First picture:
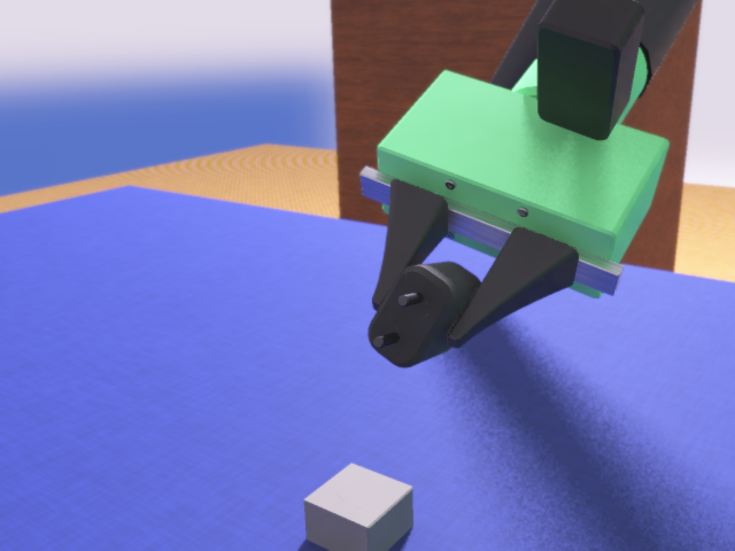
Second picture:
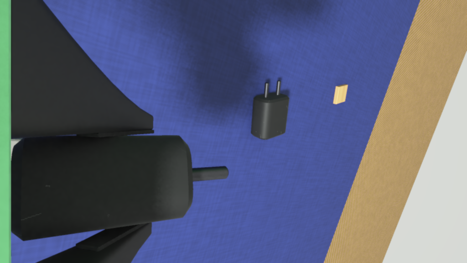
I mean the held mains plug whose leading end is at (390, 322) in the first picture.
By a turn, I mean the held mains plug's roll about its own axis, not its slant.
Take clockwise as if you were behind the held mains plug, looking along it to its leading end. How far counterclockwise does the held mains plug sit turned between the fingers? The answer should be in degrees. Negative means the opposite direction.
+11

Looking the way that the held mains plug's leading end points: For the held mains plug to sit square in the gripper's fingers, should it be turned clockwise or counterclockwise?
Clockwise

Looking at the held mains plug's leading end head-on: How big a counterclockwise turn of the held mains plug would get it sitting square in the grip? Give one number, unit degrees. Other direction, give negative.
+11
